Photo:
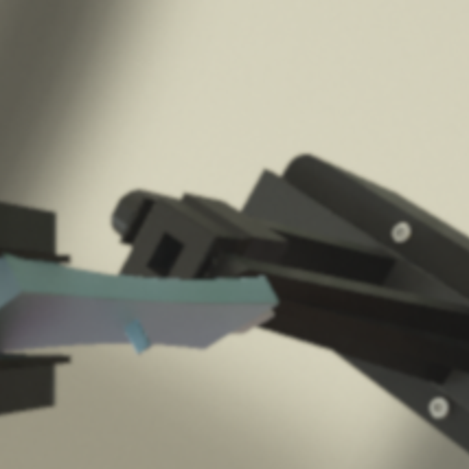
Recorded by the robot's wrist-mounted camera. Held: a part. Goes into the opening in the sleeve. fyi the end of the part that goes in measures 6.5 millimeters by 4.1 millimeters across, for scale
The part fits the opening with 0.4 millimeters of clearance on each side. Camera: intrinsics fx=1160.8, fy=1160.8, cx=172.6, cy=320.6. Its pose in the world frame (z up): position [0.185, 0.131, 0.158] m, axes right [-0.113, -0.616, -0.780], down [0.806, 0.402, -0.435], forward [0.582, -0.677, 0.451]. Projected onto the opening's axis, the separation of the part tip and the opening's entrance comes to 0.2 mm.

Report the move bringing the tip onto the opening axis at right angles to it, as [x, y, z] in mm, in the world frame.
[-2.3, 0.1, 19.7]
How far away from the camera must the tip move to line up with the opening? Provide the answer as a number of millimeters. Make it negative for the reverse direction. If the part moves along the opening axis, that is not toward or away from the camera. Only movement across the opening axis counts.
18
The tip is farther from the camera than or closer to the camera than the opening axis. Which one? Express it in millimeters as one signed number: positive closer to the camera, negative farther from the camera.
18
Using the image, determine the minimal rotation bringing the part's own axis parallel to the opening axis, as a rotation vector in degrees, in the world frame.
[0, 0, -1]
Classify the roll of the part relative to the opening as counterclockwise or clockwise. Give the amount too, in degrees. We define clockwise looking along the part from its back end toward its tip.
28 degrees clockwise
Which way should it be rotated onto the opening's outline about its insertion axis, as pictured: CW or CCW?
CCW
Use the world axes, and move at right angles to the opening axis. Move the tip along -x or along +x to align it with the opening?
-x
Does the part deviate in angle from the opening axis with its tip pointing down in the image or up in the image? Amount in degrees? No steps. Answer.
0 degrees
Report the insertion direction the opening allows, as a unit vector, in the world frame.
[0.47, -0.88, 0.06]
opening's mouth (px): (165, 255)
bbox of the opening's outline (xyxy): [145, 230, 185, 280]
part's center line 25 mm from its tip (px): (191, 313)
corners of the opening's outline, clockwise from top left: (164, 230), (185, 244), (166, 280), (145, 266)
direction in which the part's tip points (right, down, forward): [0.44, 0.00, 0.90]
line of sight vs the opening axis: 27 degrees
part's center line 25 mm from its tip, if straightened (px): (190, 314)
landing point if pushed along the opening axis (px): (254, 314)
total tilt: 1 degree
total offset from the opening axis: 20 mm
